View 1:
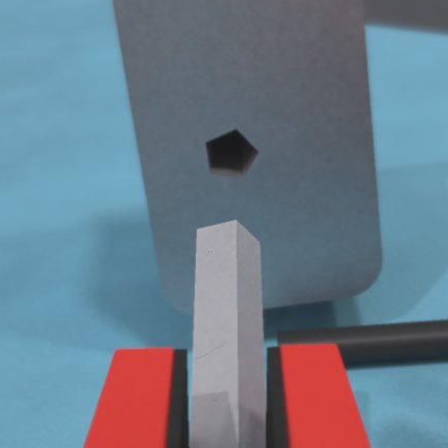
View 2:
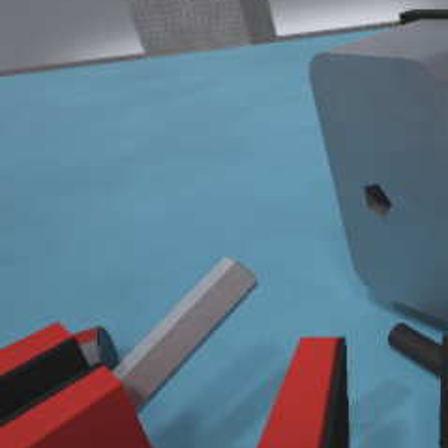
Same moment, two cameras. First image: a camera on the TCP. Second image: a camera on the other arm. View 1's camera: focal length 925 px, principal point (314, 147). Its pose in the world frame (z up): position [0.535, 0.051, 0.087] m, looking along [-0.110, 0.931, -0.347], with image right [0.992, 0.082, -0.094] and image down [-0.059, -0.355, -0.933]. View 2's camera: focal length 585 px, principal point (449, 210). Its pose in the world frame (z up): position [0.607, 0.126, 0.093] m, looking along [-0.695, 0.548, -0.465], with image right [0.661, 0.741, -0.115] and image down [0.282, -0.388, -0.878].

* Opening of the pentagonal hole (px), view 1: (230, 155)
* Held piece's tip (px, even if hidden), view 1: (225, 240)
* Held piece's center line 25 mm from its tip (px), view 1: (225, 419)
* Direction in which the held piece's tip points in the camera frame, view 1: [-0.07, -0.66, 0.75]
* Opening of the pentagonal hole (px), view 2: (377, 200)
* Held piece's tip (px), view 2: (244, 269)
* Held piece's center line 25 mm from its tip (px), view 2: (136, 382)
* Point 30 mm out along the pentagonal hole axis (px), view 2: (266, 266)
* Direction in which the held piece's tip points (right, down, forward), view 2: [0.57, -0.71, 0.42]
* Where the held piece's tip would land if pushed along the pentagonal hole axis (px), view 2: (374, 193)
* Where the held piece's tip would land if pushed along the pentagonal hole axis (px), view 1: (225, 146)
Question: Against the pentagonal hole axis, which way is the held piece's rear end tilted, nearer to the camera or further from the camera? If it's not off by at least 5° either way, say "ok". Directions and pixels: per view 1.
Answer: Further
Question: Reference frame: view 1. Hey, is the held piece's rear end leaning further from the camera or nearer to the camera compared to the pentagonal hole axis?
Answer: Further
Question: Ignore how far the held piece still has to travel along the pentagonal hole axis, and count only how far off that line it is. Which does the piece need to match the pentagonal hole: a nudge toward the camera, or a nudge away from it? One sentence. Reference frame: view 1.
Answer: It needs a nudge away from the camera.
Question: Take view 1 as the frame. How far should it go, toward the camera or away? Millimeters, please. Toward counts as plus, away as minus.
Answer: -1.4 mm
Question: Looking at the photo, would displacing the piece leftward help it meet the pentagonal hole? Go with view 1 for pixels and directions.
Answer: No
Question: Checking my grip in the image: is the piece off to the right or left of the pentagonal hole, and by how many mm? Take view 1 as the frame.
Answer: Left, 0.8 mm
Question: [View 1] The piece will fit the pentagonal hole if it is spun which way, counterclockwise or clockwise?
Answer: counterclockwise
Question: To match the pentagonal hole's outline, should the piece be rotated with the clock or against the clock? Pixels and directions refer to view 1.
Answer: against
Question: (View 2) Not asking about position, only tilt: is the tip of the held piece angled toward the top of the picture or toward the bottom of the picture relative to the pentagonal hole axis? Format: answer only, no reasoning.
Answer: Up
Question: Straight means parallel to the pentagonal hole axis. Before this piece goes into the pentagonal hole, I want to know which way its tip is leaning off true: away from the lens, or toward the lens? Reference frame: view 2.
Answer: Toward the lens
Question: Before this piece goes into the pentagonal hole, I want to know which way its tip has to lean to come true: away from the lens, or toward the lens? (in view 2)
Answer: Away from the lens
